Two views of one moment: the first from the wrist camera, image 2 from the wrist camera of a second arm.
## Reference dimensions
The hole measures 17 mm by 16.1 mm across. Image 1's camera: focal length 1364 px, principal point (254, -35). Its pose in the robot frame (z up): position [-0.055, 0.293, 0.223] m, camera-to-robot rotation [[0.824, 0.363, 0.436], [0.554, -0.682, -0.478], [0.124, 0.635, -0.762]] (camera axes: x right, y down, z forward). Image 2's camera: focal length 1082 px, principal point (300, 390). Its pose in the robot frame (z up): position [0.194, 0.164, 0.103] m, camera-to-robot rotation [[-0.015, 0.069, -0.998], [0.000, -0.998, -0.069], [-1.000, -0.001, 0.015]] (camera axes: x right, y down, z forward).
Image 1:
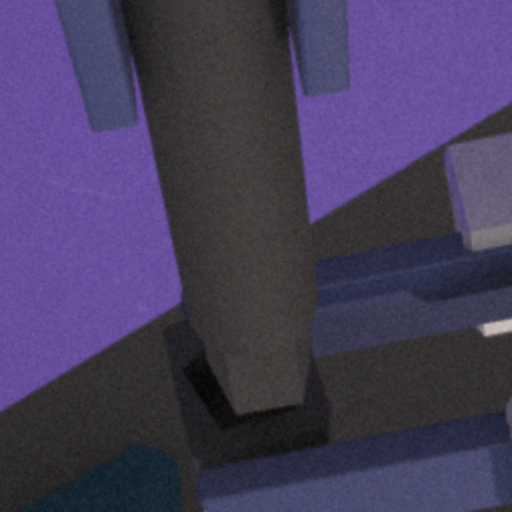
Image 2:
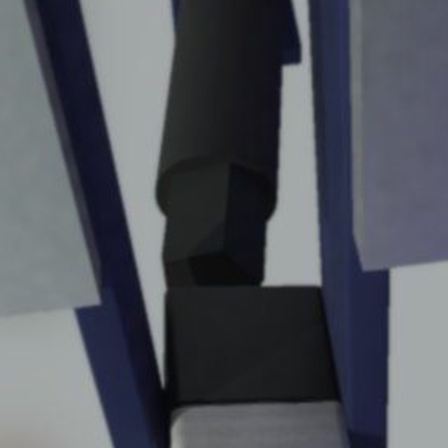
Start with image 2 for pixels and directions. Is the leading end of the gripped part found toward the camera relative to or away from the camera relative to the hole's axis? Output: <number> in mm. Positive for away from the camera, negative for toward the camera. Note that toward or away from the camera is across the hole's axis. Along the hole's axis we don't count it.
-3
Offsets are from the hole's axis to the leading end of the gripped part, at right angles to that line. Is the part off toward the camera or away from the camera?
toward the camera
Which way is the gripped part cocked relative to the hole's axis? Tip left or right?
Left
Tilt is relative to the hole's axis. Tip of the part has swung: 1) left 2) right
1
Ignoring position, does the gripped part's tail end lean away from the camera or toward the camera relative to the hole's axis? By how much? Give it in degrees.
Away, 0.8 deg
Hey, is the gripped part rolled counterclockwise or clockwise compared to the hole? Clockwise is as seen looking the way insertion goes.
Clockwise
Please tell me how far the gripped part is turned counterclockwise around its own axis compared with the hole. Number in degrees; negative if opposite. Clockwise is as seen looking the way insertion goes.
-6.3
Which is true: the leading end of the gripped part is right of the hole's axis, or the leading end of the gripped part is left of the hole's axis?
Left
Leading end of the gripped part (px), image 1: (263, 370)
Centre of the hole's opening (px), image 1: (245, 372)
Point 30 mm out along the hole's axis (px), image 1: (228, 263)
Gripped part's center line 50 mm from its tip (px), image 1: (222, 113)
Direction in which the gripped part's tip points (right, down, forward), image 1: [0.10, 0.76, 0.64]
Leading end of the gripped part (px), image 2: (208, 284)
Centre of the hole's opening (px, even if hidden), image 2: (240, 334)
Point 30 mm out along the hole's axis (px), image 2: (223, 177)
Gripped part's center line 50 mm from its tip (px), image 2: (228, 52)
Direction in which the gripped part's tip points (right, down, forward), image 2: [-0.02, 0.81, -0.58]
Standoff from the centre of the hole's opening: 7 mm
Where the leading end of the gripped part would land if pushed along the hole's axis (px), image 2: (212, 325)
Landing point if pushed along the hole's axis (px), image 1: (266, 394)
